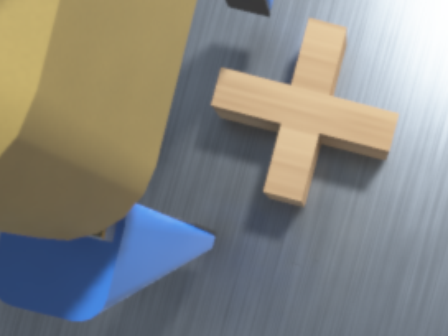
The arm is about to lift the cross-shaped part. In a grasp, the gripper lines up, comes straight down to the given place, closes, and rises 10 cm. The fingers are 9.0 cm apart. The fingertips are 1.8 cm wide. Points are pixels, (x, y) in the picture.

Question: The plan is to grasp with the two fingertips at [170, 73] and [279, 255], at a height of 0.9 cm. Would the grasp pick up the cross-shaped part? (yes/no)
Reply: no
